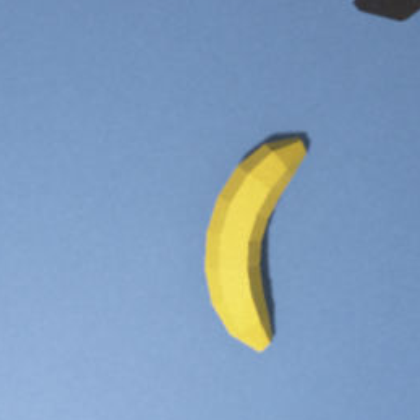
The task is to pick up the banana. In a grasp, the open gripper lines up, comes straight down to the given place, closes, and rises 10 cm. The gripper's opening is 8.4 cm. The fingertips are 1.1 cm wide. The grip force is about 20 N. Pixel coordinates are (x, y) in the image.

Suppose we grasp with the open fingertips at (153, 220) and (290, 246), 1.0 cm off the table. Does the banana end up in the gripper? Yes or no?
Yes
